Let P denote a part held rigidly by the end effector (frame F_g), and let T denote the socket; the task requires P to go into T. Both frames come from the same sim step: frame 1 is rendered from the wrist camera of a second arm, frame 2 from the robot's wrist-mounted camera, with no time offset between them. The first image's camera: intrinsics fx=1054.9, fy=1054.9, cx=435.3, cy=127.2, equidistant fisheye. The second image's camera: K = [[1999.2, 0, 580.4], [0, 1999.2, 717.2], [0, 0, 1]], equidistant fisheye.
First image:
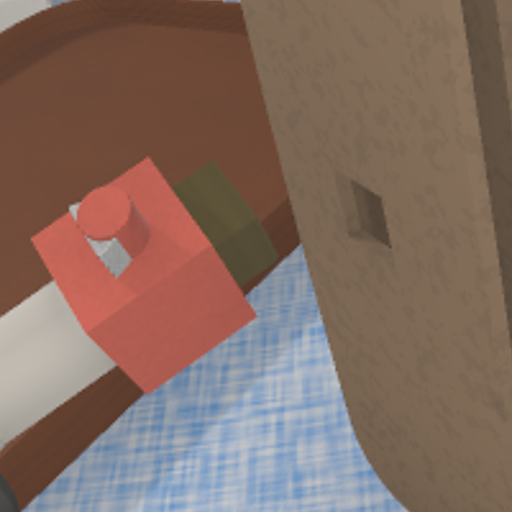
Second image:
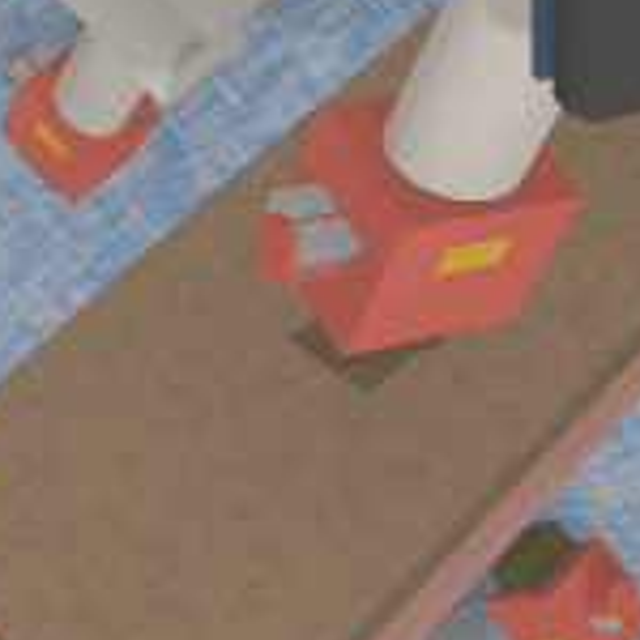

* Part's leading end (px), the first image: (246, 209)
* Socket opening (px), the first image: (363, 217)
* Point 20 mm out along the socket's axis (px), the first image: (206, 302)
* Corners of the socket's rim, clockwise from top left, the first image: (332, 167), (380, 197), (395, 268), (348, 236)
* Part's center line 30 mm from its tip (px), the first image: (15, 372)
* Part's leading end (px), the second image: (367, 320)
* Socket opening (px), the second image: (361, 335)
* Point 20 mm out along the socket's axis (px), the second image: (382, 193)
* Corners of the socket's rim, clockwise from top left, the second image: (288, 338), (354, 276), (434, 332), (369, 396)
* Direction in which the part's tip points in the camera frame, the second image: [-0.40, 0.50, 0.77]
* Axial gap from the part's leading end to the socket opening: 11 mm
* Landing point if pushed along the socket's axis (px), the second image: (356, 395)
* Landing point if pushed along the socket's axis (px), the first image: (335, 164)

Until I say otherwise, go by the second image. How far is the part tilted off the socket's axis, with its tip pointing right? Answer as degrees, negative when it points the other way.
-13.3

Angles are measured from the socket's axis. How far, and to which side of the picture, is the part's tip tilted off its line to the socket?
13.3° to the left

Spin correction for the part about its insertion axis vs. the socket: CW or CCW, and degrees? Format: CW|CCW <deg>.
CCW 22.3

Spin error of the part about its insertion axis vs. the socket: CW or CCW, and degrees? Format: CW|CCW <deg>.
CW 22.3

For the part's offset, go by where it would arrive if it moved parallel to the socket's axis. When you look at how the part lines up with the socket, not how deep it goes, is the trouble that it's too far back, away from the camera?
No

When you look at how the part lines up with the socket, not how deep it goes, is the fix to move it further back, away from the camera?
Yes

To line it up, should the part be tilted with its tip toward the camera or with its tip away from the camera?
Tilt it 8.1° with its tip away from the camera.

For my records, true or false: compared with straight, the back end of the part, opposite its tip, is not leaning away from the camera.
False
